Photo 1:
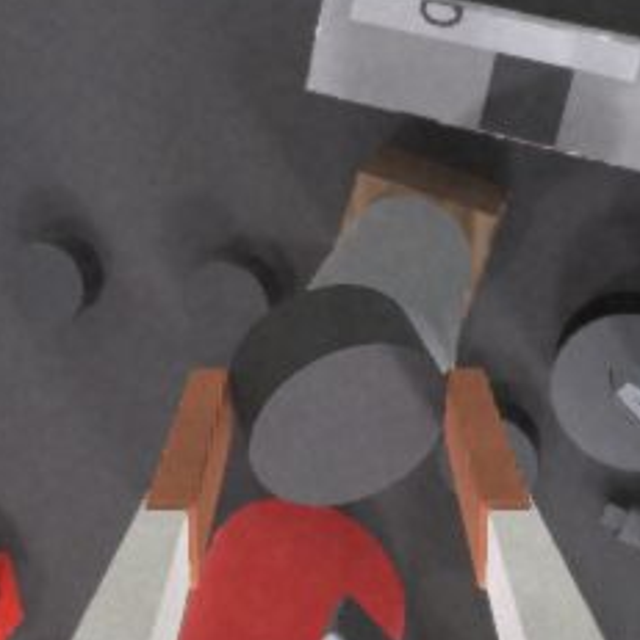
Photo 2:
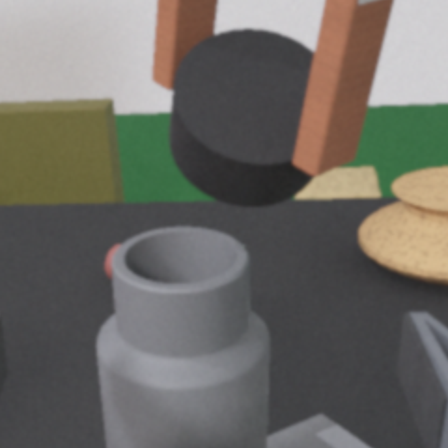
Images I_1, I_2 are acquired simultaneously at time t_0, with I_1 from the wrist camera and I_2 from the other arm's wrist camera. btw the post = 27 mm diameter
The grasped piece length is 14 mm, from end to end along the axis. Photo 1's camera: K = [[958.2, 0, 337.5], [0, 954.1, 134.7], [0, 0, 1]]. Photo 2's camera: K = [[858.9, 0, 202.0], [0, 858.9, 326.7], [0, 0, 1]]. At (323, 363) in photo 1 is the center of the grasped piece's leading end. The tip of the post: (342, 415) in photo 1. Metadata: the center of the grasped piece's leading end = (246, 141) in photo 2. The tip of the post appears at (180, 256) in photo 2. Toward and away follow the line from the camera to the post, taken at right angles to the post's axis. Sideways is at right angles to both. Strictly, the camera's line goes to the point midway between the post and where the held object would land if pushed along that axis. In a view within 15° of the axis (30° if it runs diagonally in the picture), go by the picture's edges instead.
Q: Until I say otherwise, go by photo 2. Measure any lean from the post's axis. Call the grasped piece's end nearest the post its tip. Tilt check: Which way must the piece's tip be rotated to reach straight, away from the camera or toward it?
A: The tip must be rotated 34° toward the camera.

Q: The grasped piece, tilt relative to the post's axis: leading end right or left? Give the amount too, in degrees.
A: 6° left

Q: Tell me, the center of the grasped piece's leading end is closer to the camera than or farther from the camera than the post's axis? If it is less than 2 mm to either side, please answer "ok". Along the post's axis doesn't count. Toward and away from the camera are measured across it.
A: farther

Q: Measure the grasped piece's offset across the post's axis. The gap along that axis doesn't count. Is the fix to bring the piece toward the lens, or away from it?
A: Toward the lens, 12.1 mm.

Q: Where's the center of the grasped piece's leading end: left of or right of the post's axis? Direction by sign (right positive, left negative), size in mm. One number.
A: 13.2

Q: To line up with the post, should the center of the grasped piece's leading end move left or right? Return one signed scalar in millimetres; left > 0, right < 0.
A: 13.2

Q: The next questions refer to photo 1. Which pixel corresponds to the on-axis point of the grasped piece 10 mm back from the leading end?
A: (343, 407)

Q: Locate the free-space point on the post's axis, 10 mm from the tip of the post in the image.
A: (331, 442)

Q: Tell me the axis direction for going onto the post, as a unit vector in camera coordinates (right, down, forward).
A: [0.19, -0.17, 0.97]

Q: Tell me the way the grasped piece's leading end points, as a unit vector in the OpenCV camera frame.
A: [-0.31, -0.45, 0.84]

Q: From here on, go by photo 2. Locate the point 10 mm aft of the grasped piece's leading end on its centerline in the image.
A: (253, 109)

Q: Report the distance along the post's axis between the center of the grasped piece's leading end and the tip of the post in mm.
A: 18.7 mm

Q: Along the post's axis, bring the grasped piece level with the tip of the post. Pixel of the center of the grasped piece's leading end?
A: (245, 227)

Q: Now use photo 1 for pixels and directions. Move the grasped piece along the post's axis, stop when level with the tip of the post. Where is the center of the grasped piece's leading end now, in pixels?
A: (344, 320)
